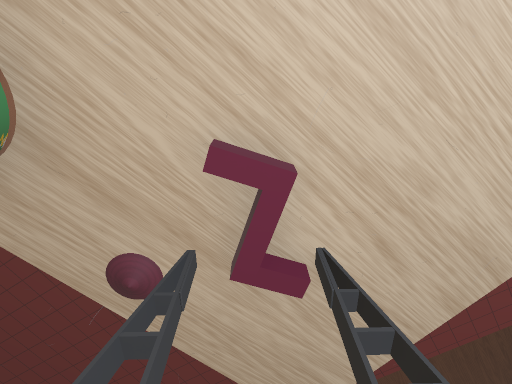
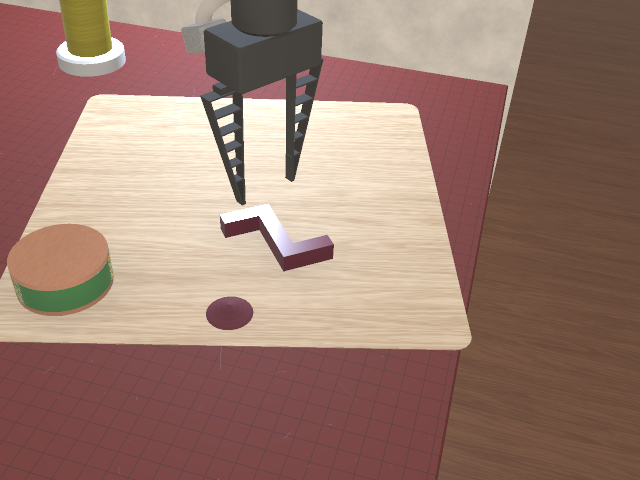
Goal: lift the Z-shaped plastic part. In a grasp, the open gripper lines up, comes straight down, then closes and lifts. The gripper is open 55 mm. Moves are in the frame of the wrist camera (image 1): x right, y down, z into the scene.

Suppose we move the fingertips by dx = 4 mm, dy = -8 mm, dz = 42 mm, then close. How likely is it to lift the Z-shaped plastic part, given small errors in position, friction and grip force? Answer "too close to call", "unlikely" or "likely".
too close to call
